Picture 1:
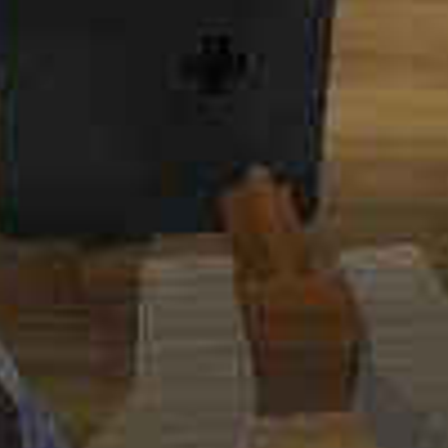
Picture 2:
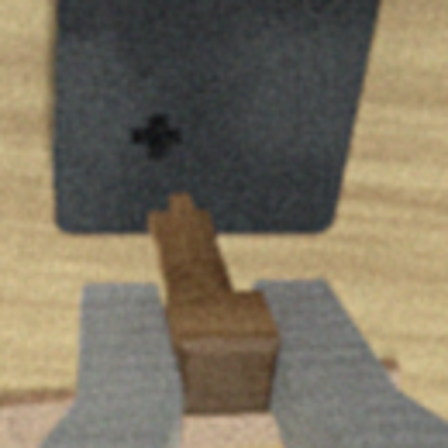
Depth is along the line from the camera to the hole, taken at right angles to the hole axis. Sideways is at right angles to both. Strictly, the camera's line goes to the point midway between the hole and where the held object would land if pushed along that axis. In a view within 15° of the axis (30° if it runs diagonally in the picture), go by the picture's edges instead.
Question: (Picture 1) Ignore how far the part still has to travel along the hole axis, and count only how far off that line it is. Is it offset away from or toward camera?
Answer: Away
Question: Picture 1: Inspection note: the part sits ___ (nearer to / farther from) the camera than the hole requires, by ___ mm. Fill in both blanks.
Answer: Farther from, 4.3 mm
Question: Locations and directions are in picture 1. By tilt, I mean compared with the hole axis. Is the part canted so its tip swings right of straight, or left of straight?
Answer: Right
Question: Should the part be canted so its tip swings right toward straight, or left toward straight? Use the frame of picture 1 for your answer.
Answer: Left
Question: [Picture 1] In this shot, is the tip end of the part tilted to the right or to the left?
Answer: It's tilted to the right.
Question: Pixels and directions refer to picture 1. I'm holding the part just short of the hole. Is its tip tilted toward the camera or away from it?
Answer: Toward the camera.
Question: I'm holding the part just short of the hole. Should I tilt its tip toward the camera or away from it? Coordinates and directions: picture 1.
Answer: Away from the camera.
